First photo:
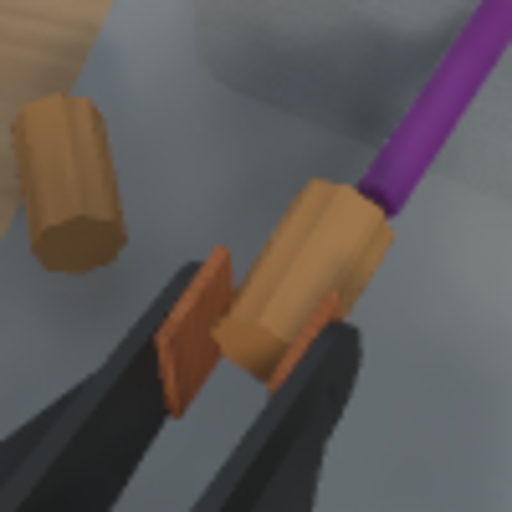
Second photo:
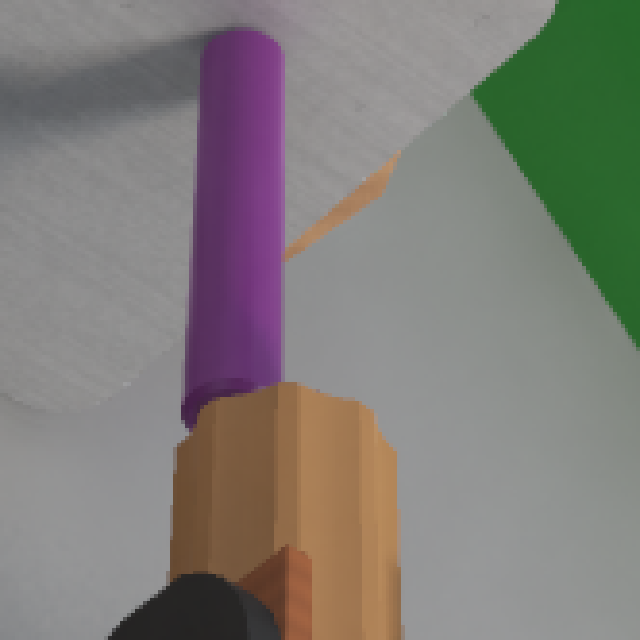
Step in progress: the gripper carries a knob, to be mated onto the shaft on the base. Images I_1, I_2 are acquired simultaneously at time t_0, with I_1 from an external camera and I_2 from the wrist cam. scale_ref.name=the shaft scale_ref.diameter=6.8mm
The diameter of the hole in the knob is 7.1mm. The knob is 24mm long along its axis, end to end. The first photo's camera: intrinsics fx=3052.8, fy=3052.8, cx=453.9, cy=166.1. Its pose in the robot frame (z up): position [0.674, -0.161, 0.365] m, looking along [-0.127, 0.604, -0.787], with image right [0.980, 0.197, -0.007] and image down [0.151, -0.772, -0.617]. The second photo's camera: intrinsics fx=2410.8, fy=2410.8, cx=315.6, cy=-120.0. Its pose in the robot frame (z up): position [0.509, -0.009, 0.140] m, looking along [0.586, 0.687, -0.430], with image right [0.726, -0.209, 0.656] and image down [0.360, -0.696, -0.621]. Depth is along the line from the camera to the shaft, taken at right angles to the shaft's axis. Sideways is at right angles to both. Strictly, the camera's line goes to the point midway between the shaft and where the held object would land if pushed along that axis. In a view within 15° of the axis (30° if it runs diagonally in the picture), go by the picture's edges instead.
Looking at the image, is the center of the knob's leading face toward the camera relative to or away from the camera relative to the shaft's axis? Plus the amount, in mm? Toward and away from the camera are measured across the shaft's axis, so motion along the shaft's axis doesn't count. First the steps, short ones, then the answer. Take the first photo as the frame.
The first photo: leading end at (346, 214), shaft at (374, 203)
The second photo: leading end at (285, 452), shaft at (231, 419)
Let g be the gap along the axis, d the offset away from the first photo's camera, and s the offset to the right in the first photo
s ≈ -2.3 mm
In the first photo it looks 3.1 mm out along the axis: 0.85 g + 0.53 d = 3.1
In the second photo it looks 3.5 mm across the axis (right is positive): -0.86 d + 0.5 s = 3.5
Solving: g = 7.0 mm, d = -5.4 mm
Answer: Toward, 5.4 mm
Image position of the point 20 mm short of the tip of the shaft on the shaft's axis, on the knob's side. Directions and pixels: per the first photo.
(301, 313)
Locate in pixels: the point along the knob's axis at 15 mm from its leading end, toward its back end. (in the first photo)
(293, 301)
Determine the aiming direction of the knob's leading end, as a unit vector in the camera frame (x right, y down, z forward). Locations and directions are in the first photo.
[0.43, -0.73, 0.53]
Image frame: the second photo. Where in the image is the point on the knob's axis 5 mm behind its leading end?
(285, 516)
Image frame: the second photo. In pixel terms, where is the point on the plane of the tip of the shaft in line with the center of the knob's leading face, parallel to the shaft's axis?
(286, 371)
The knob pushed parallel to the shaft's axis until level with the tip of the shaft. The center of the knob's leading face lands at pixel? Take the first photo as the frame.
(372, 176)
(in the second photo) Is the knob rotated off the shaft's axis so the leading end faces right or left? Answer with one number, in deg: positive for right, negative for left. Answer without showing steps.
0
